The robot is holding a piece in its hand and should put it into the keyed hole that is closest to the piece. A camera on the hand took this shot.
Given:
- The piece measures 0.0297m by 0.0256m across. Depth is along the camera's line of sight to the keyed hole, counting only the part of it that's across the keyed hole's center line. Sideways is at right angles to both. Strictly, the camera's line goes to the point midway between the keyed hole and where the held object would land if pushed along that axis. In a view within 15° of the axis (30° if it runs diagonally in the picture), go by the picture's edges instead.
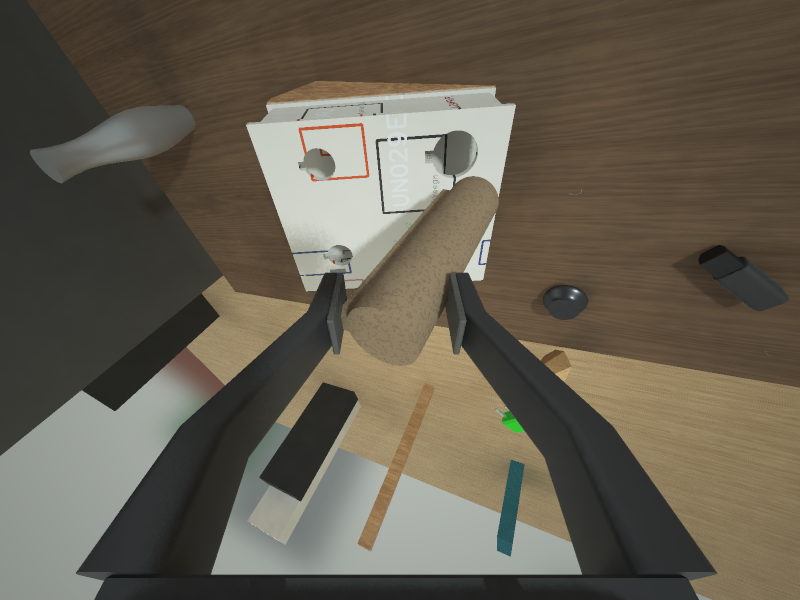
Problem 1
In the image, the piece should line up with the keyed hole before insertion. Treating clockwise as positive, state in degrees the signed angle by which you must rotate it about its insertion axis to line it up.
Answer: -2°
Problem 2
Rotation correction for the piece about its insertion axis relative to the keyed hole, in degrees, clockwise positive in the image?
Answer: -2
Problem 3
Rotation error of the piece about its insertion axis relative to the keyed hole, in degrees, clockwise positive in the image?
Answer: +2
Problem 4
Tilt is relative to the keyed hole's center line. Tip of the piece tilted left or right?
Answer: Right
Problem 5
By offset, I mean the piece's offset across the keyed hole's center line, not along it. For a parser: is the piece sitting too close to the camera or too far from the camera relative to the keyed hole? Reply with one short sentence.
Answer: It is too far from the camera.
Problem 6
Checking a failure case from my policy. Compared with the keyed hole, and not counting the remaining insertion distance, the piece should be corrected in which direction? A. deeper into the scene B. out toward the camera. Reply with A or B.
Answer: B
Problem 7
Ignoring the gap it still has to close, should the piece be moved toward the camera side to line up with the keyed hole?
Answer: Yes
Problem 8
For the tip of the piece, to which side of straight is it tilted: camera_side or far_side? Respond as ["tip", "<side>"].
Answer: ["tip", "far_side"]
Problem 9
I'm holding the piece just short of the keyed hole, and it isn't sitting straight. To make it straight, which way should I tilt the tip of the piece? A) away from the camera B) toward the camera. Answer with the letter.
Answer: B
